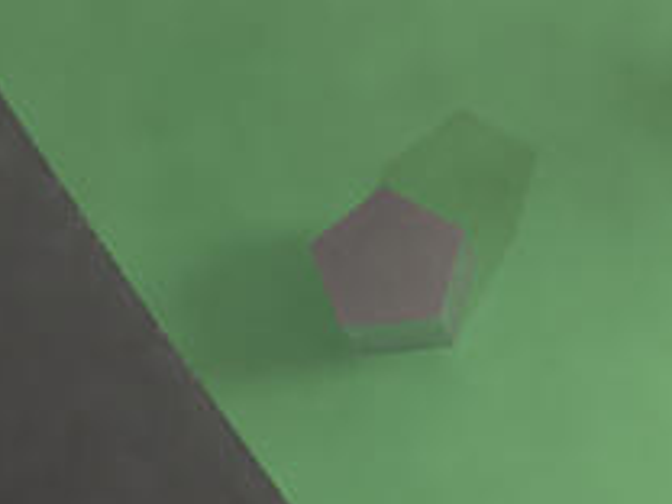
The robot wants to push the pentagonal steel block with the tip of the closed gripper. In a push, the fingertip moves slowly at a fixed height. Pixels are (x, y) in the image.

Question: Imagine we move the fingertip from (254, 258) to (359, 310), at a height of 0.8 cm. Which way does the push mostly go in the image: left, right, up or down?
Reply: right

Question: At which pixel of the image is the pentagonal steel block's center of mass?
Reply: (395, 276)

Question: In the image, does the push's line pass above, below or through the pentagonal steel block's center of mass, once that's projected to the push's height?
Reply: Below it

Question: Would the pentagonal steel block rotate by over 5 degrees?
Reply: Yes
